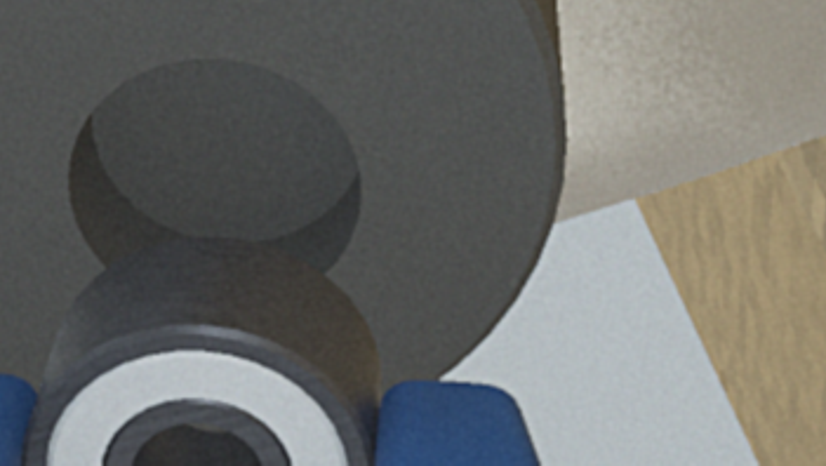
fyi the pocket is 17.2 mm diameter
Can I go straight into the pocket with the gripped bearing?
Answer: Not yet. Move the gripped bearing 2.2 mm left and 0.5 mm towards the camera. Then push it straight in.
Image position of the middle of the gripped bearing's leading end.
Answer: [217, 379]
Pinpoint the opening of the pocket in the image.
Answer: [215, 189]
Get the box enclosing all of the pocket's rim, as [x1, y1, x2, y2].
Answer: [68, 59, 360, 313]
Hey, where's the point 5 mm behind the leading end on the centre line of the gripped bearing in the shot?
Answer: [205, 441]
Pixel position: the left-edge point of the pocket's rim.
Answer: [69, 161]
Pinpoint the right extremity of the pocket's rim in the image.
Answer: [358, 217]
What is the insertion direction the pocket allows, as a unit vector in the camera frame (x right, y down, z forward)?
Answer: [0.00, -0.36, 0.93]
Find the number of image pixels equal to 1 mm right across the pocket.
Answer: 17.1
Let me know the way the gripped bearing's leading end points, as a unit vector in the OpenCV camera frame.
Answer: [0.00, -0.36, 0.93]
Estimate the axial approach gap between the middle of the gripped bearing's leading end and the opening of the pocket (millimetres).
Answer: 17.0 mm
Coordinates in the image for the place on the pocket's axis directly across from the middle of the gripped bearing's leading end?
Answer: [175, 363]
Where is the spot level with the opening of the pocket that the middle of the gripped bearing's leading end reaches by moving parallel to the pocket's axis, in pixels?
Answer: [251, 204]
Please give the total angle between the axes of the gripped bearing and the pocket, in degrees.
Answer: 0 deg
